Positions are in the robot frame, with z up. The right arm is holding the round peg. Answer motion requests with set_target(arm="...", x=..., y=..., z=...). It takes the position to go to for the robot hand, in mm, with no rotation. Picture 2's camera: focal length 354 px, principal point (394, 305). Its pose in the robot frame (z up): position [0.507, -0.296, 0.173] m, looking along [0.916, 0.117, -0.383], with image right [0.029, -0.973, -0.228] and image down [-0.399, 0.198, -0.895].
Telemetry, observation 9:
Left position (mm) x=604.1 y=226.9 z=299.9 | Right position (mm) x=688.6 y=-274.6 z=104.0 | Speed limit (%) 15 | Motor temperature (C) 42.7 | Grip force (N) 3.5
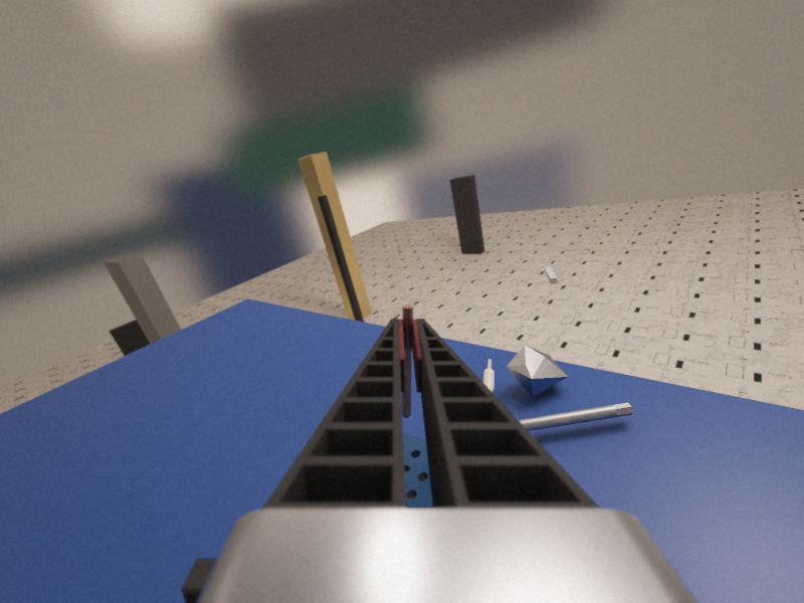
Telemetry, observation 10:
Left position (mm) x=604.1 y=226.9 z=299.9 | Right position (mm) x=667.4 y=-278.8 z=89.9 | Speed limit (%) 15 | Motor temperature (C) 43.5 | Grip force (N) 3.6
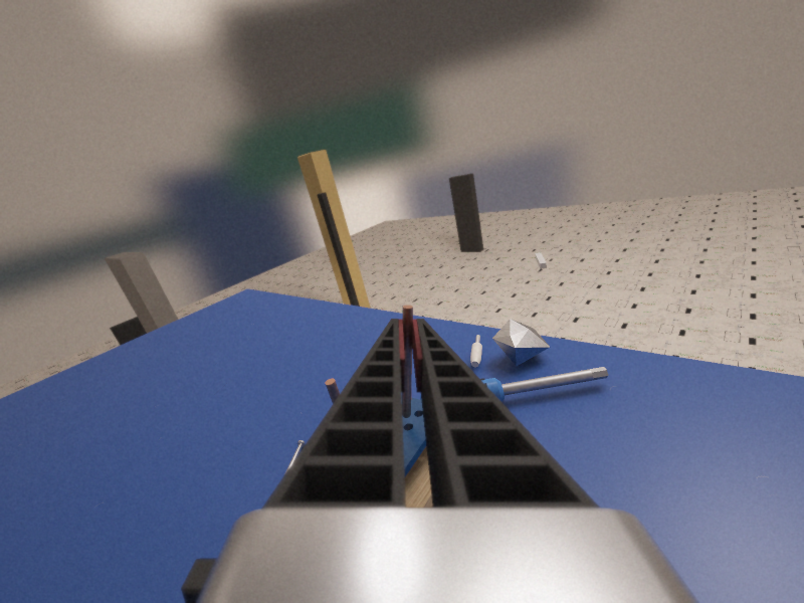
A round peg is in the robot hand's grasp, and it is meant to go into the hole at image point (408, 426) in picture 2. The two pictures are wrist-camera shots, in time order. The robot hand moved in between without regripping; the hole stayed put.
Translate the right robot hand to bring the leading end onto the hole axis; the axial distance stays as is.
set_target(arm="right", x=664.1, y=-279.1, z=89.9)

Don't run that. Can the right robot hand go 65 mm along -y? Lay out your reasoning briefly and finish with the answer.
Now at x=667.4 y=-278.8 z=89.9
Move by x=0.0 y=-65.0 z=0.0
x: 667.4 + 0.0 = 667.4
y: -278.8 - 65.0 = -343.8
z: 89.9 + 0.0 = 89.9
So: set_target(arm="right", x=667.4, y=-343.8, z=89.9)

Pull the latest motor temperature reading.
43.5 C
